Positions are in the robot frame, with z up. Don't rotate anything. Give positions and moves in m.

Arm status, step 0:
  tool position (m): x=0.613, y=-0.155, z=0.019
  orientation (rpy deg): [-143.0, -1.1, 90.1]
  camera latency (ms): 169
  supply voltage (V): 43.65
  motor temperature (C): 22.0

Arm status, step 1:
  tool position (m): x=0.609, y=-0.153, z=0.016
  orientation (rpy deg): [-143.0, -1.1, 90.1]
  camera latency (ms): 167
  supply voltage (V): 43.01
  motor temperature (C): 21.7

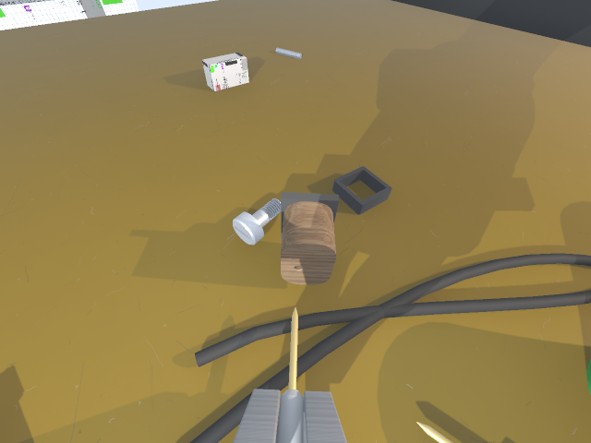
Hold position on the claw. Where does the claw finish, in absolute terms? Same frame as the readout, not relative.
x=0.609, y=-0.153, z=0.016

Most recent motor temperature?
21.7 C
